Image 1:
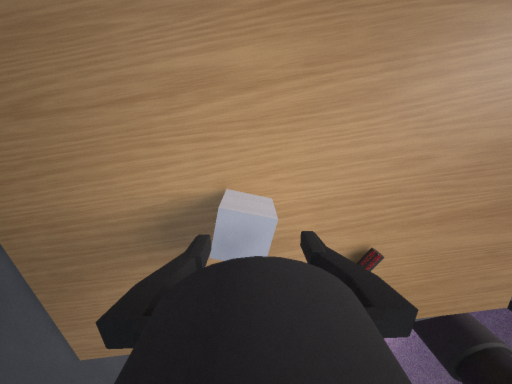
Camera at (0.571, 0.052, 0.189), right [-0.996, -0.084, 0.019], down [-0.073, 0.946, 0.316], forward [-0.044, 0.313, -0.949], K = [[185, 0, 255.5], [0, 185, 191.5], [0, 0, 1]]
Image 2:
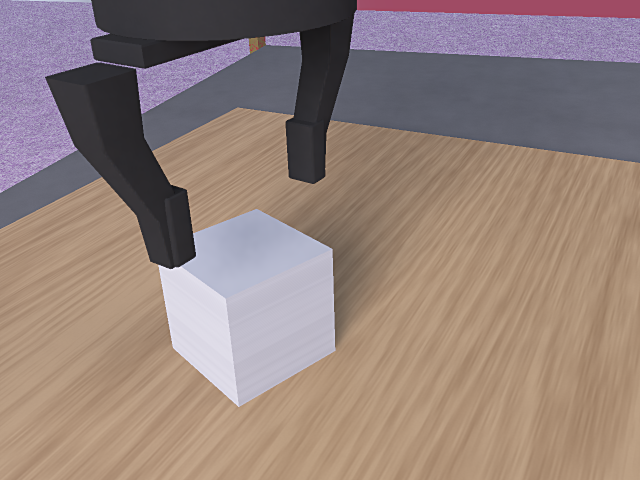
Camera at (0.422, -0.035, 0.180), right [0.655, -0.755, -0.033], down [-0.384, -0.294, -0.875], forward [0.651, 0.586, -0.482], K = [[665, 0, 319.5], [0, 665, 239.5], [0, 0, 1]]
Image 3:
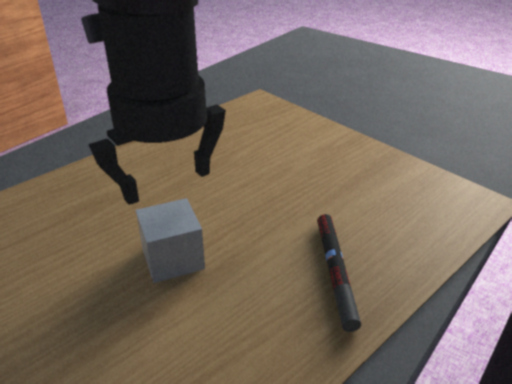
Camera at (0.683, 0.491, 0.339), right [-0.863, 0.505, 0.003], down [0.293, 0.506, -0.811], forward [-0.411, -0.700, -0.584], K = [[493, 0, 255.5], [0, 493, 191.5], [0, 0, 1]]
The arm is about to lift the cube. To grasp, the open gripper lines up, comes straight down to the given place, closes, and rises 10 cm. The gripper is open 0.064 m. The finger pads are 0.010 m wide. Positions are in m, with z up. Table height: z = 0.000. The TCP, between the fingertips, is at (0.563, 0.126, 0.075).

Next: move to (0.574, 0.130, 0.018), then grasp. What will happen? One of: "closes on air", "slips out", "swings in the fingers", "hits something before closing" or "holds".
holds

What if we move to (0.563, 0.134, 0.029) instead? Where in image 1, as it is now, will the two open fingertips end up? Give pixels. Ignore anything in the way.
(221, 221) and (287, 219)

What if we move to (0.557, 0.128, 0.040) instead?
(226, 221) and (297, 219)

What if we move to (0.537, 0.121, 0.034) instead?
(249, 213) and (318, 210)
